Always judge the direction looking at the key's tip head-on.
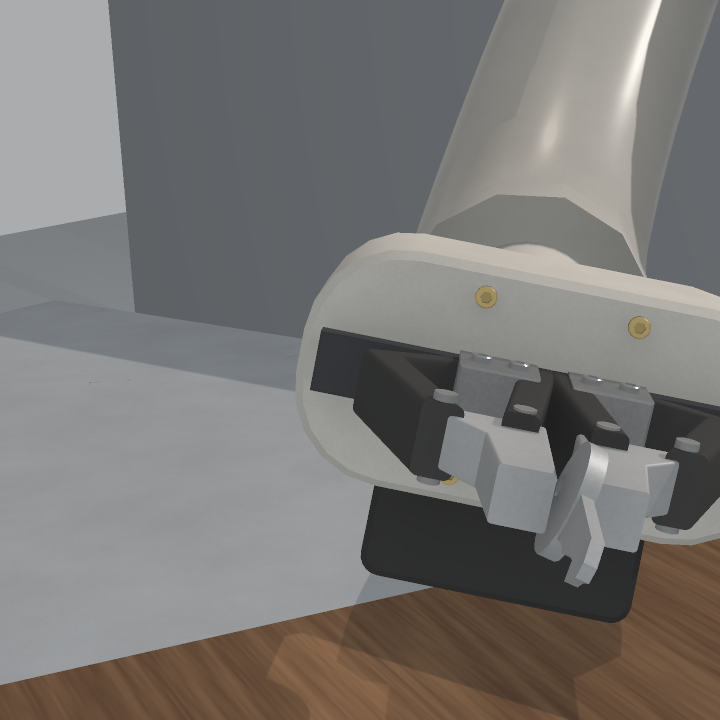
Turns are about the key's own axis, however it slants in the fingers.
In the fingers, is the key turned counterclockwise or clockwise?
Clockwise
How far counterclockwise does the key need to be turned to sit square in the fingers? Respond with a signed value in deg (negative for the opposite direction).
+15
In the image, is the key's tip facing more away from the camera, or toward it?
Toward
